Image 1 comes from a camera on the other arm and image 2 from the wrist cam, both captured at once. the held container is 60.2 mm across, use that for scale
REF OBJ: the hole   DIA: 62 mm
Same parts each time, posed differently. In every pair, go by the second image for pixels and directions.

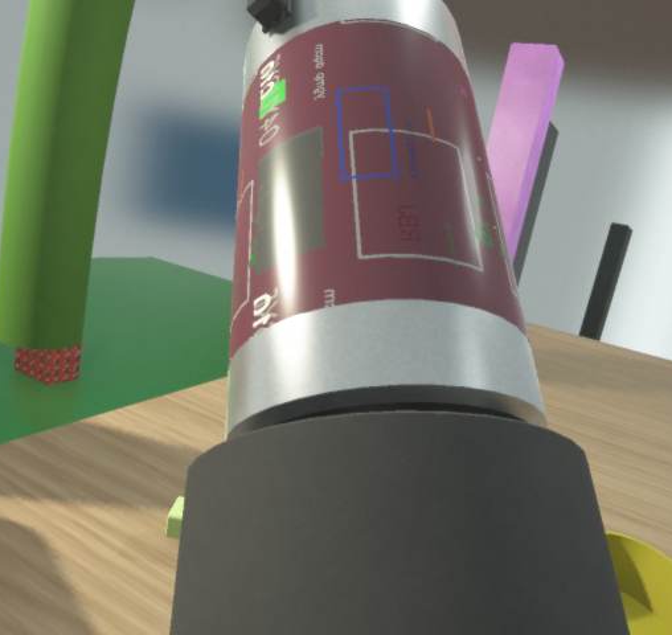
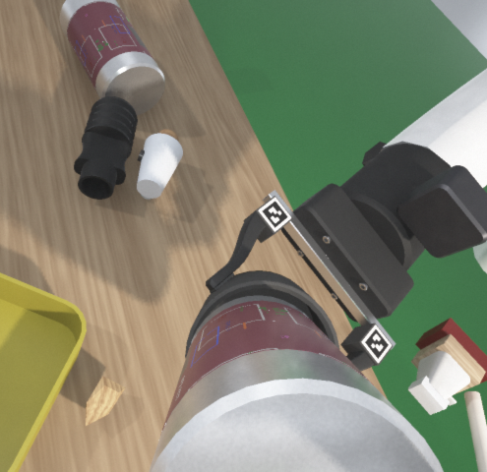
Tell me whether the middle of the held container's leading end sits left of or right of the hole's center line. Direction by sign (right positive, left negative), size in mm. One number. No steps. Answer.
-2.8
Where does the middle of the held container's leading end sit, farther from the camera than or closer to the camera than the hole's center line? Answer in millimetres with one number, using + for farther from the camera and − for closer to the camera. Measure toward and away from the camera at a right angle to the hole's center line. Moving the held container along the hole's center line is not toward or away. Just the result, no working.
+0.5
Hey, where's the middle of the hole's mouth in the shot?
[262, 358]

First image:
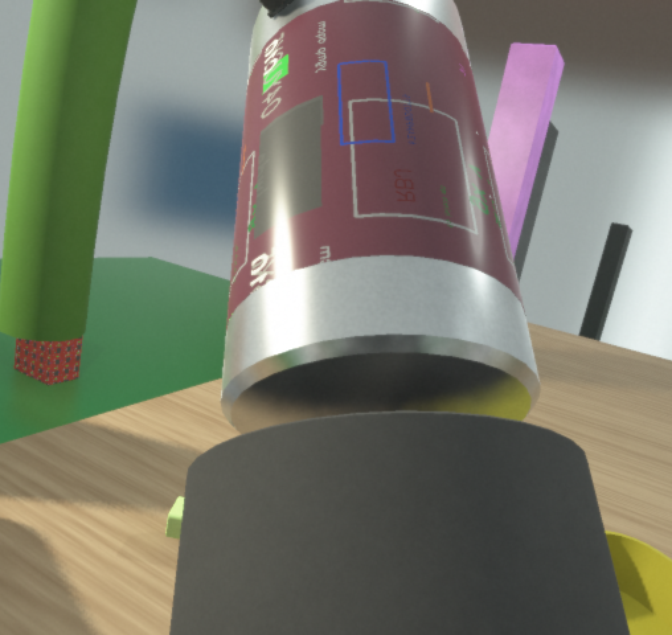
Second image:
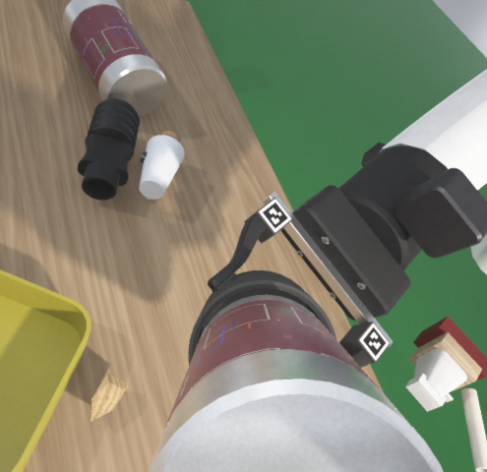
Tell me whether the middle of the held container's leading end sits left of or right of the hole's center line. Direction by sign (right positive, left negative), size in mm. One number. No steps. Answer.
0.0
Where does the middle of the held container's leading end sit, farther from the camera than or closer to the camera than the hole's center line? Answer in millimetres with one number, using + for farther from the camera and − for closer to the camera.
0.0
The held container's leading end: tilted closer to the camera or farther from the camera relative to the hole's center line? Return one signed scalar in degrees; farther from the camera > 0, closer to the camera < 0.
0.0
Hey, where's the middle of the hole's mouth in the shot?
[263, 355]

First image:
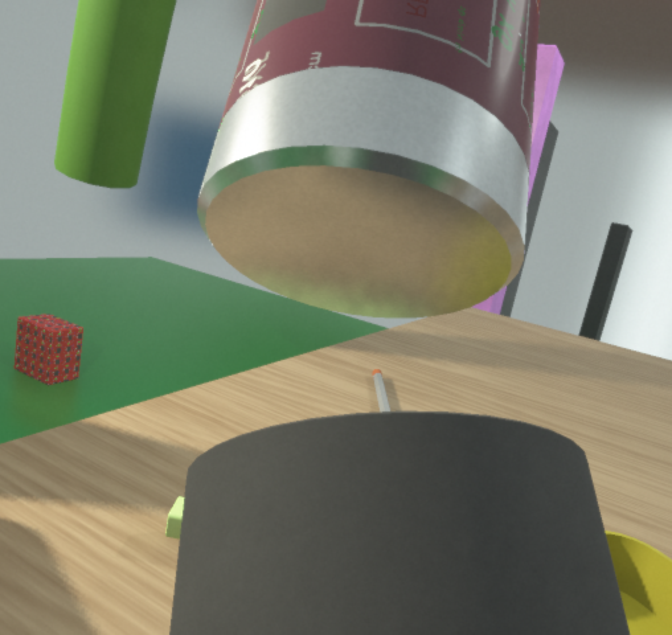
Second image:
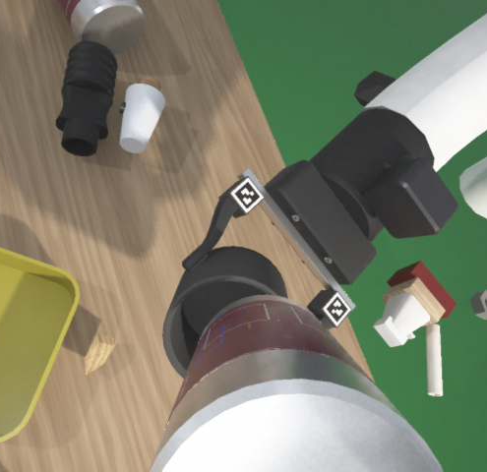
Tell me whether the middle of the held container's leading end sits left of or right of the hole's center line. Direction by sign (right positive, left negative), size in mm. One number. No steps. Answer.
+16.9
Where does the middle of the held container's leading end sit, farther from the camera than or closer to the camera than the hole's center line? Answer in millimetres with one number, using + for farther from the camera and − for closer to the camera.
-7.8
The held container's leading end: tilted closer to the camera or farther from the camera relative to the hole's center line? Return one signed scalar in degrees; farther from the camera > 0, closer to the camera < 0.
+14.5
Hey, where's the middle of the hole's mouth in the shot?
[229, 338]
